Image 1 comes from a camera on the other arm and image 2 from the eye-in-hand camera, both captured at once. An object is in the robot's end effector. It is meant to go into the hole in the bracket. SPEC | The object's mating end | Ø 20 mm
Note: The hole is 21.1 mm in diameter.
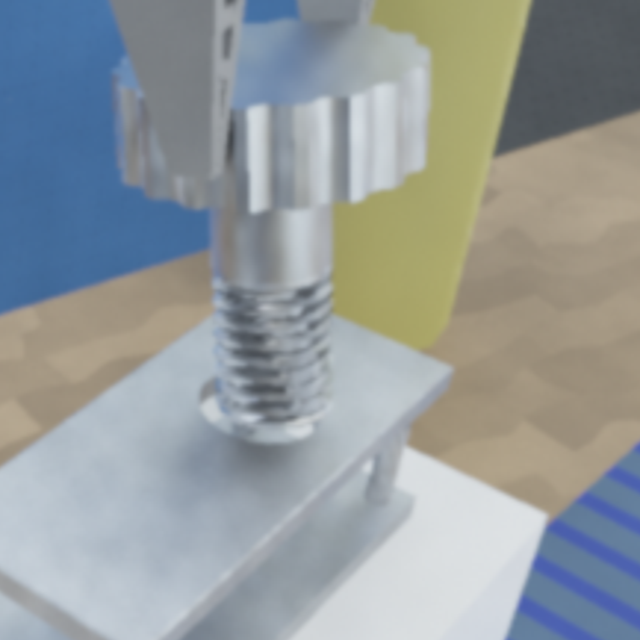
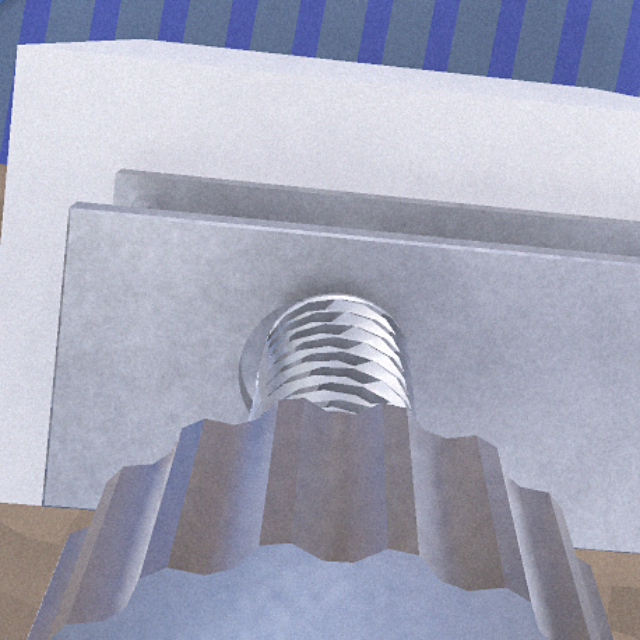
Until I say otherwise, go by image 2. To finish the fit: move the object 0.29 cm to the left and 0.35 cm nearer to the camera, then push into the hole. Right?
Not yet. That move goes the wrong way. Swing the object's tail end 3.6° to the right and 12.2° nearer to the camera, pivoting on its tip. Move the object 0.29 cm to the left and 0.35 cm further from the camera. Then guide it straight in.
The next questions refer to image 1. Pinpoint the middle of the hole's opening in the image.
[258, 405]
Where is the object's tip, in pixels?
[274, 404]
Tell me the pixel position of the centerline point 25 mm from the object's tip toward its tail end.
[271, 272]
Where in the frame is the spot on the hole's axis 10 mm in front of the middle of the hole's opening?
[267, 359]
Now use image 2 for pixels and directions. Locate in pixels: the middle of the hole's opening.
[315, 373]
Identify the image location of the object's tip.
[335, 356]
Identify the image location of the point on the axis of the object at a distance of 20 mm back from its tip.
[332, 451]
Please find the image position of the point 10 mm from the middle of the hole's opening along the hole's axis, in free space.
[316, 401]
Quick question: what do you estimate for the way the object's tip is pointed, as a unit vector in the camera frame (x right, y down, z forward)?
[0.00, -0.29, 0.96]
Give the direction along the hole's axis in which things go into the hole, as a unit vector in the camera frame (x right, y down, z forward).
[-0.05, -0.07, 1.00]
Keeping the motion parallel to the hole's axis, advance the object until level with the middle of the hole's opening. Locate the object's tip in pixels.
[335, 347]
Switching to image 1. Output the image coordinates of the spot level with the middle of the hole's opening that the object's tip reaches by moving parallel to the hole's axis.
[271, 420]
